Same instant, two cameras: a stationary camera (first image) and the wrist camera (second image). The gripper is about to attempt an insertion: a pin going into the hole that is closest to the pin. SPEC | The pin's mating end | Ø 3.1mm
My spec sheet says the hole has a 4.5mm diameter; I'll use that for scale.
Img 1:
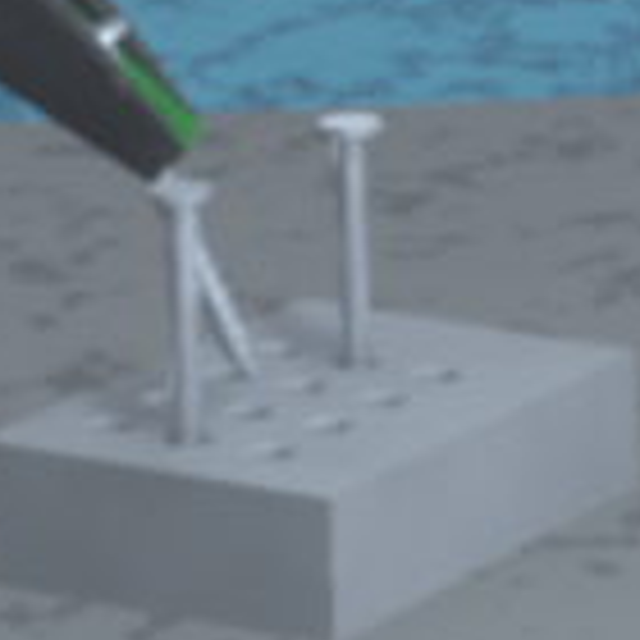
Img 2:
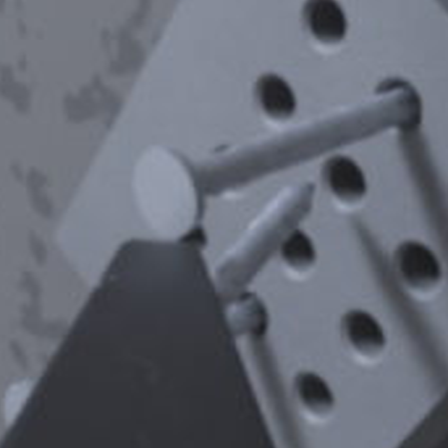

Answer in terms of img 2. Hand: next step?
Swing the pin's back end 13.0 deg up in the image and 17.5 deg away from the camera, pivoting on its tip. Shift the pin 1.1 mm down in the image. Then slide it straight in.
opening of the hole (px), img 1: [246, 412]
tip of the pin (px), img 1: [253, 384]
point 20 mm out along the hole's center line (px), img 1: [240, 238]
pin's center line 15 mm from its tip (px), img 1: [198, 263]
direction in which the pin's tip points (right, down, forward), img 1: [0.34, 0.90, 0.27]
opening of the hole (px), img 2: [343, 183]
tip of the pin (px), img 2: [312, 183]
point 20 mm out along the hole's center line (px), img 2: [189, 246]
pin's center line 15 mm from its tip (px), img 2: [252, 251]
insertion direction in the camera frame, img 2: [0.68, -0.21, 0.70]
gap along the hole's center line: 3.4 mm
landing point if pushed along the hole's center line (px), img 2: [336, 173]
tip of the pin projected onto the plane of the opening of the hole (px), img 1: [254, 413]
